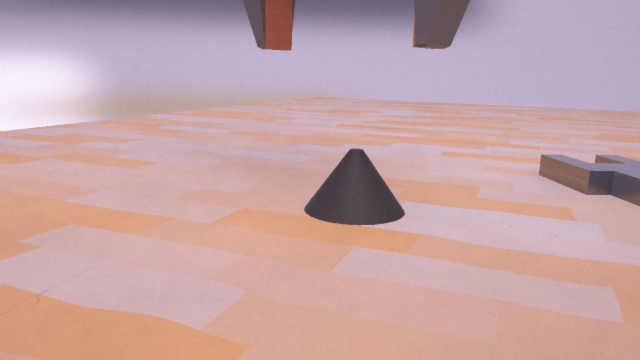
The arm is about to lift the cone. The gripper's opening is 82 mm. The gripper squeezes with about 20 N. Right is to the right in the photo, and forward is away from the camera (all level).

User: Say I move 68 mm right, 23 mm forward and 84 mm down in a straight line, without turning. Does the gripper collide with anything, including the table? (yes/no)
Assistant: yes
